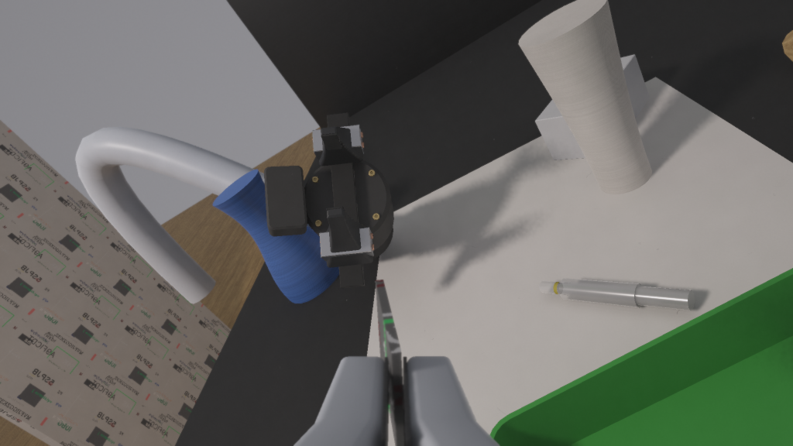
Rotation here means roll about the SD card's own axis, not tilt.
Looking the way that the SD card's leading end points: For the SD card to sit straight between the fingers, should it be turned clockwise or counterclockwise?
clockwise
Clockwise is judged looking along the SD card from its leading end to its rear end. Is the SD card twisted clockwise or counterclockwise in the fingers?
clockwise
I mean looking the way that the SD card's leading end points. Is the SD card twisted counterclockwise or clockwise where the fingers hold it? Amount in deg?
counterclockwise, 2°
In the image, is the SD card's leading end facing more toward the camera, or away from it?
away
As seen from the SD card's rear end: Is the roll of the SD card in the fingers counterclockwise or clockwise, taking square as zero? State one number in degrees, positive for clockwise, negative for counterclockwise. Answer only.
-2
